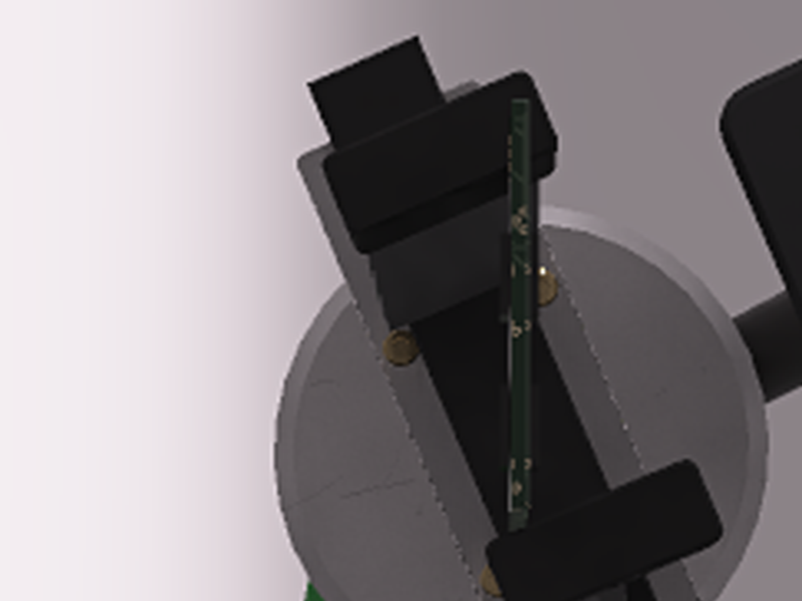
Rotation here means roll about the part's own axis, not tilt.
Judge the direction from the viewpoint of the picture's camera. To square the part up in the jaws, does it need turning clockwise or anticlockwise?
anticlockwise
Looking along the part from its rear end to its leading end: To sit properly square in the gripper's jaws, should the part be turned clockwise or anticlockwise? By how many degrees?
clockwise, 23°
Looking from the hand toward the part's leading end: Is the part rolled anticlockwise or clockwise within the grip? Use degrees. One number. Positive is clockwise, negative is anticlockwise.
-23
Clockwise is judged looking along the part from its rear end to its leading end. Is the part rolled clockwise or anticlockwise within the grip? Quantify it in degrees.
anticlockwise, 23°
